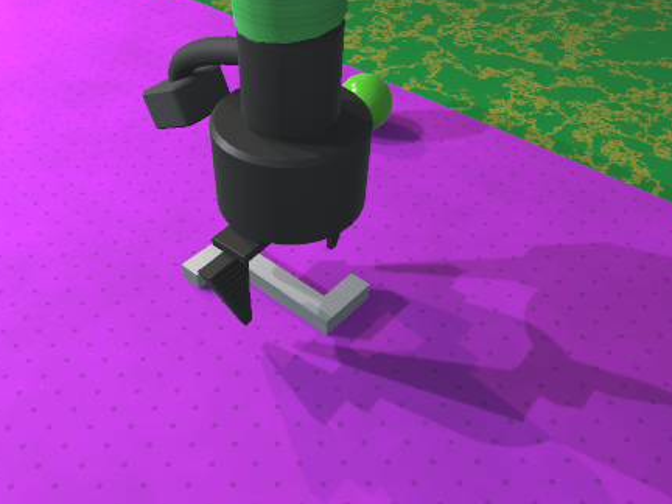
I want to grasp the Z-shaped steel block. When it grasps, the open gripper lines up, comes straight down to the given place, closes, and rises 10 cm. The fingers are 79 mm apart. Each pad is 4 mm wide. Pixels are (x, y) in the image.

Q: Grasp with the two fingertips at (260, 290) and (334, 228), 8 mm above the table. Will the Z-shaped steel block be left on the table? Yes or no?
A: No
